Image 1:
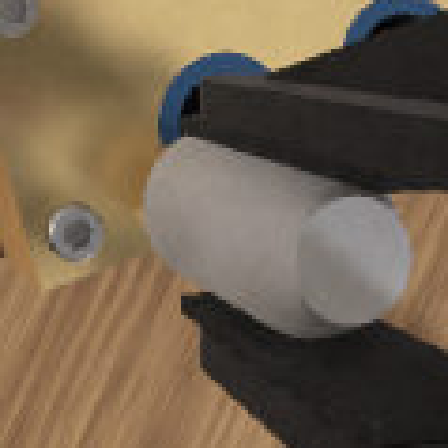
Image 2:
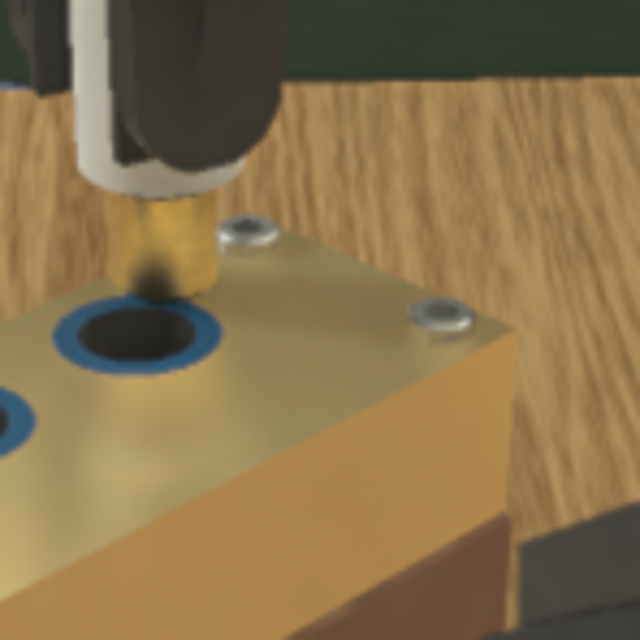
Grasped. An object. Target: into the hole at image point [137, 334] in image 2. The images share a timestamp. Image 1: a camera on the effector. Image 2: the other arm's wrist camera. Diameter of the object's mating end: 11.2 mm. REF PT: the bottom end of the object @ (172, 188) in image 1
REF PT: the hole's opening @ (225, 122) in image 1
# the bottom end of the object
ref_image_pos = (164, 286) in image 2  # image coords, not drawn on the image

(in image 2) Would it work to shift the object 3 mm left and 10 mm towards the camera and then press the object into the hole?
Yes. It's already straight, so go ahead.
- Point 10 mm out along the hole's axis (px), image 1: (258, 131)
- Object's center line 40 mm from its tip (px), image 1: (321, 247)
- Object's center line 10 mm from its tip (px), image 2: (162, 197)
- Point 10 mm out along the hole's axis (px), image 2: (134, 242)
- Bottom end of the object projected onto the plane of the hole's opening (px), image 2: (164, 288)
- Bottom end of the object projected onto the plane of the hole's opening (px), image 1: (171, 187)
